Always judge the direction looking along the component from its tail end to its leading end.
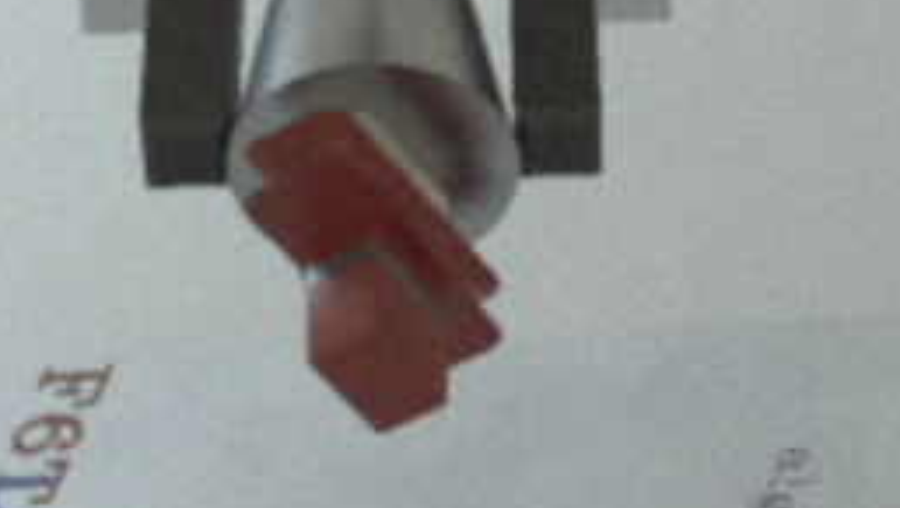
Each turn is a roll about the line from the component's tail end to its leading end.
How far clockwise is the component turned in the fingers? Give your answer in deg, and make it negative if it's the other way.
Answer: +30
